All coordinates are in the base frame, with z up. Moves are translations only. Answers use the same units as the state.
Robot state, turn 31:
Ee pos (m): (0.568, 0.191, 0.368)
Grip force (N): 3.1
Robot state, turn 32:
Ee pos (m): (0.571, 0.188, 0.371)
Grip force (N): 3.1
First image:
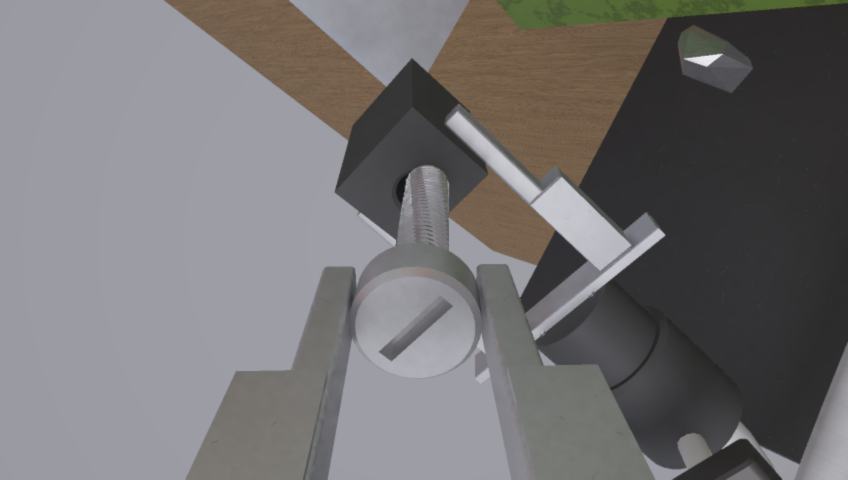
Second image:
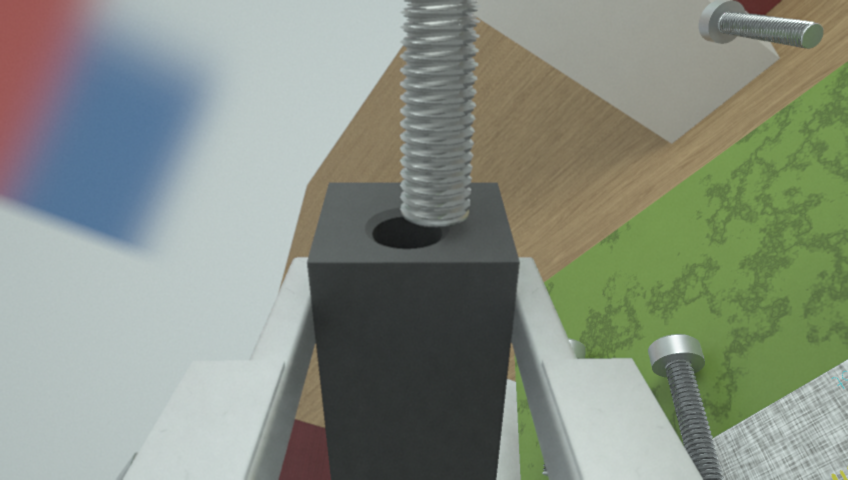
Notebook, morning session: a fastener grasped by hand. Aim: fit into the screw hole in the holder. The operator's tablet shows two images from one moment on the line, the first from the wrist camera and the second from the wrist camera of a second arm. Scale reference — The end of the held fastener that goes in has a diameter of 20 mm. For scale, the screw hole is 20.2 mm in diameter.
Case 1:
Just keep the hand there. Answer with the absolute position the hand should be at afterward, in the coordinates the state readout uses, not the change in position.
(0.571, 0.188, 0.371)
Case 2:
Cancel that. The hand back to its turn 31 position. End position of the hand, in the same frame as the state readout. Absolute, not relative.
(0.568, 0.191, 0.368)
